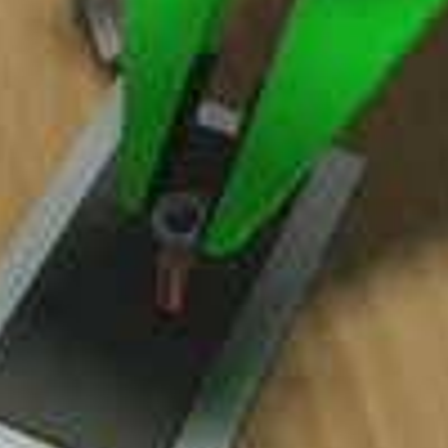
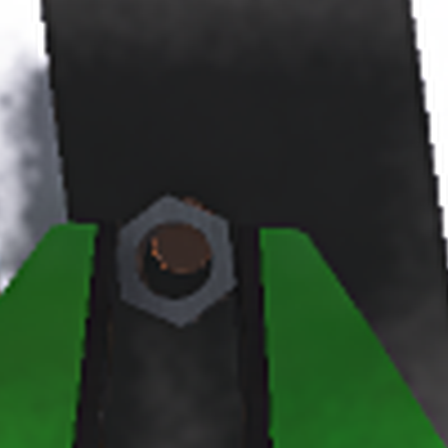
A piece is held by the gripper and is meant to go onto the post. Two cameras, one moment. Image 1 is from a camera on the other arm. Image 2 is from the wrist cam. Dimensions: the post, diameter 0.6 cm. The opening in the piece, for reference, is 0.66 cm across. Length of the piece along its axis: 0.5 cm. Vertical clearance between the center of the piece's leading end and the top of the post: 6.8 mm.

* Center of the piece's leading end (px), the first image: (180, 229)
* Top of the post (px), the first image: (175, 255)
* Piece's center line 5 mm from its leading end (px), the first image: (180, 217)
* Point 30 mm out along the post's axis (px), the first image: (183, 152)
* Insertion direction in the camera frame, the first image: [0.00, 0.62, 0.79]
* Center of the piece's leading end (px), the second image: (180, 264)
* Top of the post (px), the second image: (183, 242)
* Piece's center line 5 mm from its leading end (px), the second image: (174, 260)
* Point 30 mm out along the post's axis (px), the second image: (168, 287)
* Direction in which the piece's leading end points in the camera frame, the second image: [0.14, 0.21, 0.97]
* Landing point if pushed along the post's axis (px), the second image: (182, 255)
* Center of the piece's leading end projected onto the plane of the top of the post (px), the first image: (178, 251)
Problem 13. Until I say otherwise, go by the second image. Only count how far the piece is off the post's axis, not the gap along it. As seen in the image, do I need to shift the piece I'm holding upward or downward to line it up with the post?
upward
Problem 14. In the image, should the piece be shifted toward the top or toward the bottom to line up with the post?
Toward the top
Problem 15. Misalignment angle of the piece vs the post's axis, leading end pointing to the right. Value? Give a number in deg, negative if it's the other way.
4
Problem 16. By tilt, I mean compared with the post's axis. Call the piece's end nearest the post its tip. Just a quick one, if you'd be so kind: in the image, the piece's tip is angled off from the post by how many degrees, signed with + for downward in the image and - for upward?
+11°
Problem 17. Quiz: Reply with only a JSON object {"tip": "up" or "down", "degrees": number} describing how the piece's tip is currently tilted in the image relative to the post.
{"tip": "down", "degrees": 11}
